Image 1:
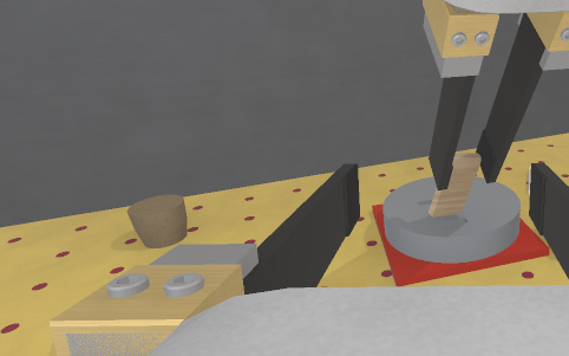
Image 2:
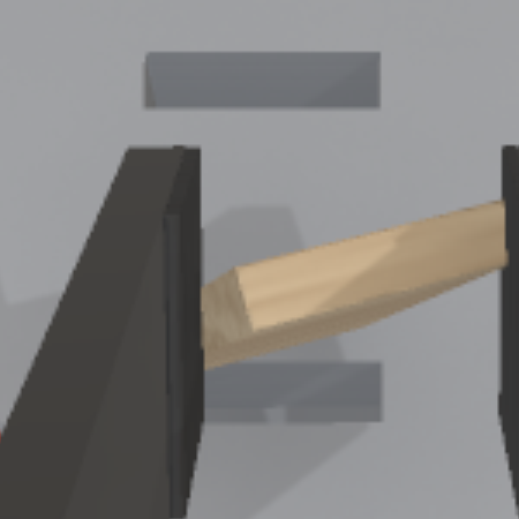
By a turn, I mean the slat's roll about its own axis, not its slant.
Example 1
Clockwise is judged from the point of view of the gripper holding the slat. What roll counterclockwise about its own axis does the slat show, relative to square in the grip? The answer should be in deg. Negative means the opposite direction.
16
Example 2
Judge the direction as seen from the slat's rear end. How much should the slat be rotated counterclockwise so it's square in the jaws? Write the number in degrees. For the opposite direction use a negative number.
-16
